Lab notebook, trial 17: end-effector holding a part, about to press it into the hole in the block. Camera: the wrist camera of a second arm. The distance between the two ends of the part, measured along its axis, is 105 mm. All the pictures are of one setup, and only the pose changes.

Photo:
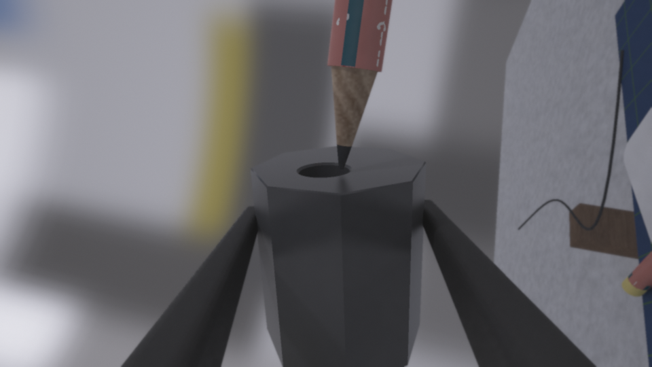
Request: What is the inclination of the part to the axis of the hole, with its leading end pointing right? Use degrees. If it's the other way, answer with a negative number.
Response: -9
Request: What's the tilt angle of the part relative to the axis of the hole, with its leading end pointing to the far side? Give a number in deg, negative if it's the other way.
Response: -3
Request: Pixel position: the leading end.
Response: x=341, y=168

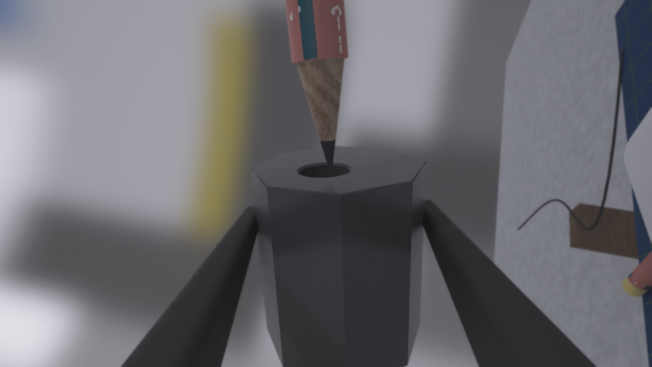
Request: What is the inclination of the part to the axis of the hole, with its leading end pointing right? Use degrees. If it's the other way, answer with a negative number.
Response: +3
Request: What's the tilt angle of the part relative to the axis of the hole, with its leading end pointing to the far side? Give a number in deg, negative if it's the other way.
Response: -3
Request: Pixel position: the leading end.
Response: x=330, y=164

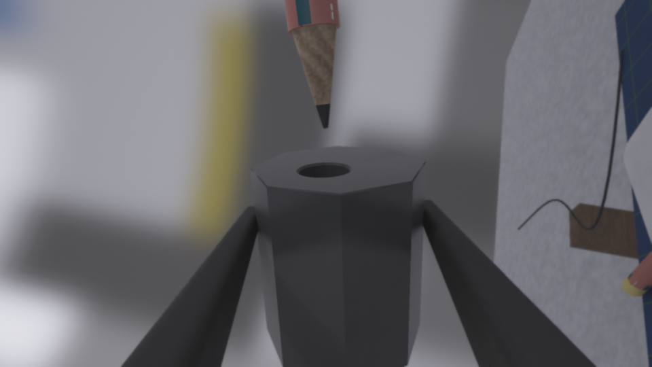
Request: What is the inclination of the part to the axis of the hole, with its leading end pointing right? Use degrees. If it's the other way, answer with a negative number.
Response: +4
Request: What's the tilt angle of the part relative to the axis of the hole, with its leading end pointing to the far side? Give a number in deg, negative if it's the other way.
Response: -7
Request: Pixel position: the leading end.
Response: x=325, y=128

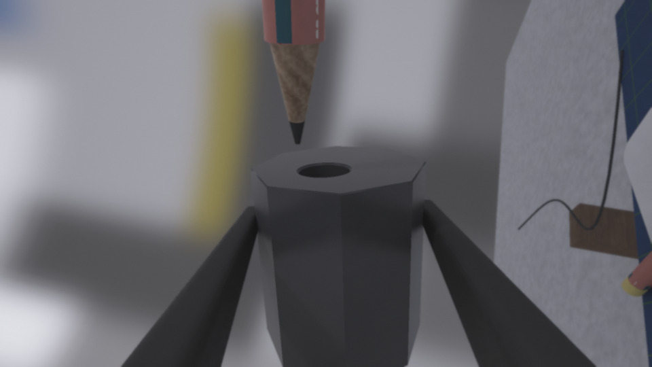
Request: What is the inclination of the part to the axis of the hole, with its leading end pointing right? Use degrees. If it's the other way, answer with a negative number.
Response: -2
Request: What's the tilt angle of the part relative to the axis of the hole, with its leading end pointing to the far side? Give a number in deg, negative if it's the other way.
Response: +12
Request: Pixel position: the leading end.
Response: x=297, y=143

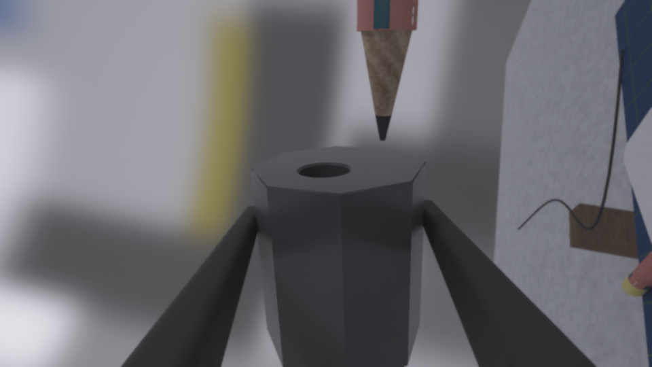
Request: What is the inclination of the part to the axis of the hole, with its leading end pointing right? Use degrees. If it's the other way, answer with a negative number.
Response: -2
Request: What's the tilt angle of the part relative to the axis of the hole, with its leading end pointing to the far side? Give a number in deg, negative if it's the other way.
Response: +2
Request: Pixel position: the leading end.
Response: x=382, y=140

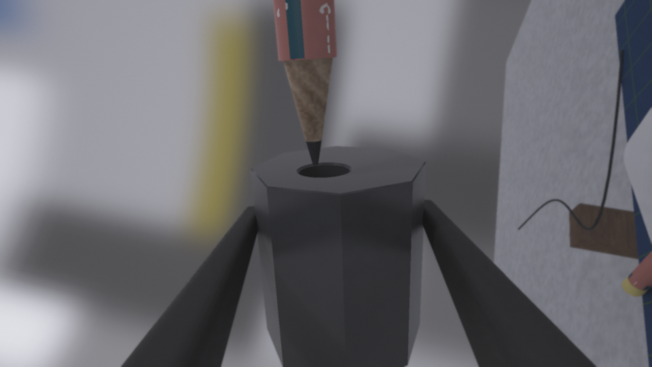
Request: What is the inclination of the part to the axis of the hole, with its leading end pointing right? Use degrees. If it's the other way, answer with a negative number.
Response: +1
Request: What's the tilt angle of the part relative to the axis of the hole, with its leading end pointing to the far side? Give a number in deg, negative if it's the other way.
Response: 0
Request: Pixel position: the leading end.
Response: x=315, y=164

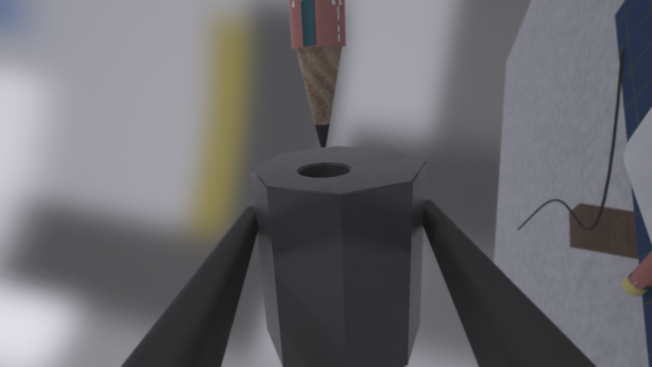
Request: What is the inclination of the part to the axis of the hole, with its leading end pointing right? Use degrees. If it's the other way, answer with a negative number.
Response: 0
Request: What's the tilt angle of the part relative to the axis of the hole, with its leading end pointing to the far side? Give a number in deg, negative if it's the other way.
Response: 0
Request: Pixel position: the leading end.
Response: x=323, y=147

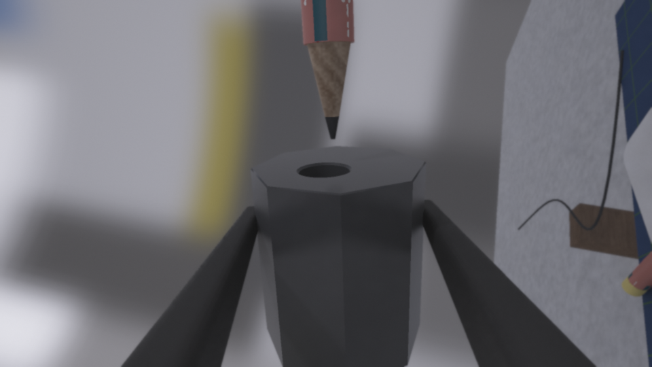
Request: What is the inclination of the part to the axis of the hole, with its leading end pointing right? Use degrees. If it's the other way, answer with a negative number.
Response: 0
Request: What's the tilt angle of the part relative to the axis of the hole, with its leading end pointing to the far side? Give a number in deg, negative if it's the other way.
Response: -3
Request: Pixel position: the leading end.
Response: x=333, y=138
